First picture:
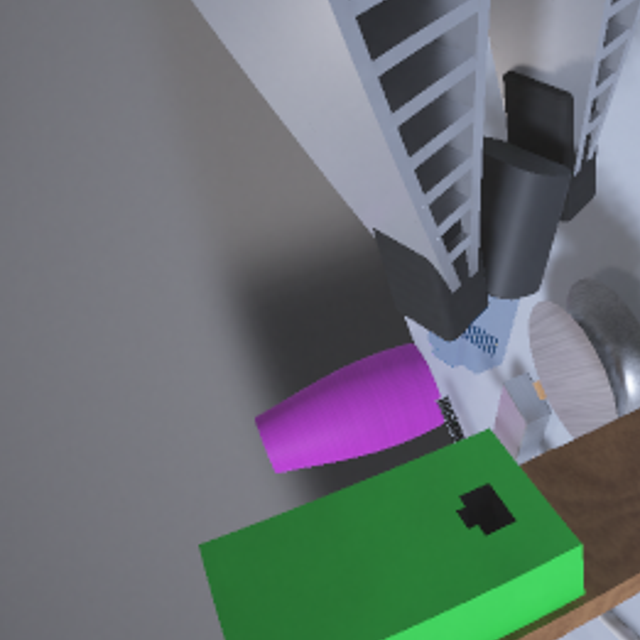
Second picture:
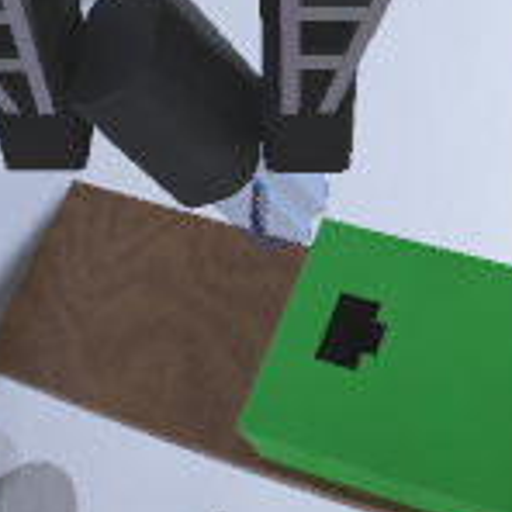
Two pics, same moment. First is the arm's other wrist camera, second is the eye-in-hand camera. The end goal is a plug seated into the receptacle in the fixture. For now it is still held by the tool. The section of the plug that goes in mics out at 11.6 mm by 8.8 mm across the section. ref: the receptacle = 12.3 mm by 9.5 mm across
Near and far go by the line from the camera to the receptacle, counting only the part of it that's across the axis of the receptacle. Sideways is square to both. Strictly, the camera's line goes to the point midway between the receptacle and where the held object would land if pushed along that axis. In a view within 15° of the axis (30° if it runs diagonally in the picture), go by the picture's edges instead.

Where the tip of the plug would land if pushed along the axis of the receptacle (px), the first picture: (490, 507)
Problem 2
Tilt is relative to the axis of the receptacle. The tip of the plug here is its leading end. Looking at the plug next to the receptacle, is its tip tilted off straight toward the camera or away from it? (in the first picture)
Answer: Its tip is tilted off toward the camera.
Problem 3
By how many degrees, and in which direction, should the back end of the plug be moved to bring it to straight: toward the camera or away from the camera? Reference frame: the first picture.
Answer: 8°, toward the camera
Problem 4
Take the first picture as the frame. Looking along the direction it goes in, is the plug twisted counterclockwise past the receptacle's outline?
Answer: Yes.
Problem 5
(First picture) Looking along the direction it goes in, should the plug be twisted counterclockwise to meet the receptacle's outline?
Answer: No.
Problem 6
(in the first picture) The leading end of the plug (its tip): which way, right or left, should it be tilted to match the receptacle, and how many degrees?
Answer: Right, 20°
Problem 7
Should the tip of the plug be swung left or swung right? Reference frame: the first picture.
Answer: It should be swung right.
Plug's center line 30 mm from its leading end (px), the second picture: (145, 63)
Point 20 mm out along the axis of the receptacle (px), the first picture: (475, 442)
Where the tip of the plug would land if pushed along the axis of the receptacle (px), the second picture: (343, 329)
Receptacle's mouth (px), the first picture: (487, 508)
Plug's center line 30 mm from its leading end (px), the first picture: (506, 186)
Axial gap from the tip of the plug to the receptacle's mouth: 41 mm
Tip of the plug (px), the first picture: (464, 353)
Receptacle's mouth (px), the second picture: (348, 330)
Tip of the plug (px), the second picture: (290, 209)
